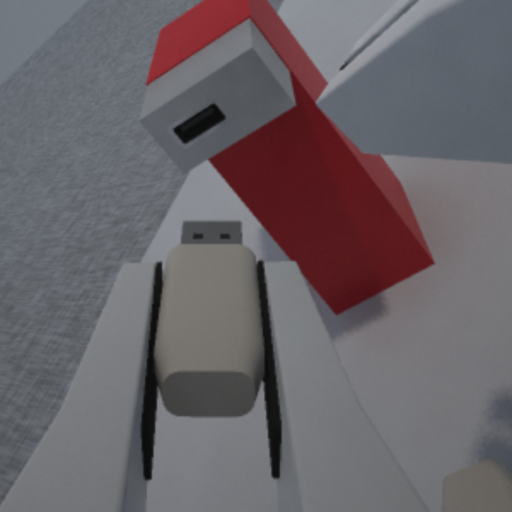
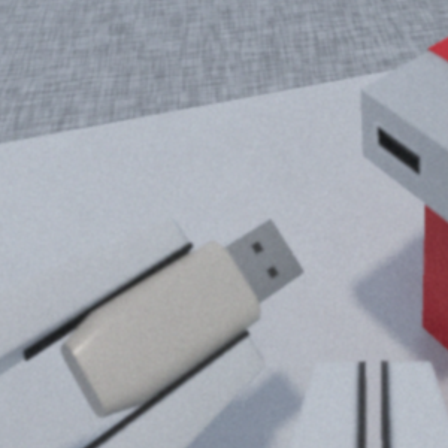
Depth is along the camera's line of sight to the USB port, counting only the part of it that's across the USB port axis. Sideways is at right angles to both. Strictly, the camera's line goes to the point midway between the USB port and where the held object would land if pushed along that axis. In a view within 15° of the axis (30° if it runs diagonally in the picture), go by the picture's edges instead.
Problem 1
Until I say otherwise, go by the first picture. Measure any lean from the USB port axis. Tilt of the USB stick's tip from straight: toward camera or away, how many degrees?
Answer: Away, 6.3°
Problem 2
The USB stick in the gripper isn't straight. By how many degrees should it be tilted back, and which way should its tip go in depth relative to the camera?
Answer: 6.3°, tip toward the camera
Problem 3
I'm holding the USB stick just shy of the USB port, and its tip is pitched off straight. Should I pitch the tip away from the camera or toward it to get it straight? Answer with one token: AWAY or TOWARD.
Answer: TOWARD
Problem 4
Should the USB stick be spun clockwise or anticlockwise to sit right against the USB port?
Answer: anticlockwise
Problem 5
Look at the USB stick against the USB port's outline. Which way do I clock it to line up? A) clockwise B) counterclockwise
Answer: B
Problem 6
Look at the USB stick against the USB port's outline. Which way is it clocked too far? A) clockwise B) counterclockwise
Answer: A
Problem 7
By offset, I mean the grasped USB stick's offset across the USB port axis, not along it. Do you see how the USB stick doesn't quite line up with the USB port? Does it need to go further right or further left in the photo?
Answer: It needs to go further left.
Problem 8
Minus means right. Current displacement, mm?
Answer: -4 mm
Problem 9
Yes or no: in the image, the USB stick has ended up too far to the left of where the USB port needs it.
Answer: No
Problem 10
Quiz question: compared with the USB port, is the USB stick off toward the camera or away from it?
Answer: Away from it
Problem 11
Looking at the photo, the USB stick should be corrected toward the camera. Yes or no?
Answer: Yes
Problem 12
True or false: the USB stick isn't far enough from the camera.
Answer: False
